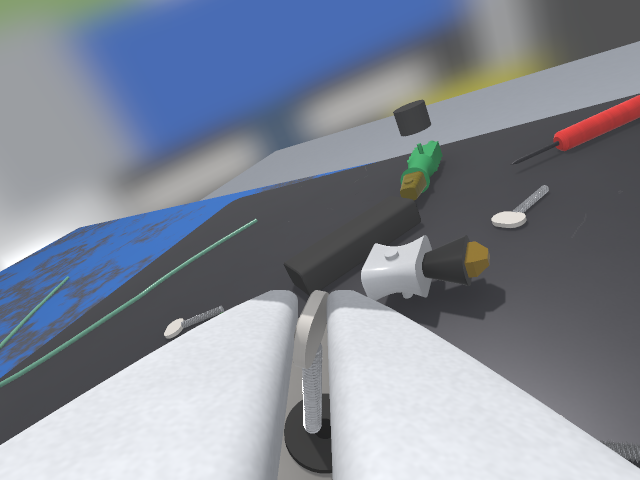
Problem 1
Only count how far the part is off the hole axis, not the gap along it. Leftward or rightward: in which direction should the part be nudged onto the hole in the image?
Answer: Rightward
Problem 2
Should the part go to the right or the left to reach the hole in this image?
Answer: The right
